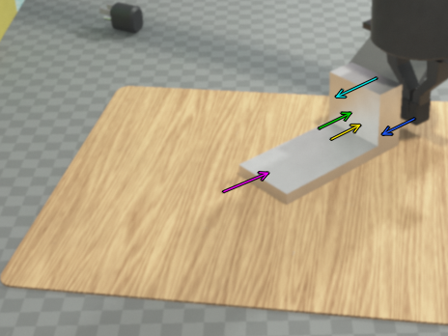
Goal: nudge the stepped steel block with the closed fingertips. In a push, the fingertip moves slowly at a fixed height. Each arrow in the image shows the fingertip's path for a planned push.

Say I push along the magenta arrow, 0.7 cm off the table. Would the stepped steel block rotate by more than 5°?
No

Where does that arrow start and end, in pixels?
From (223, 191) to (267, 173)
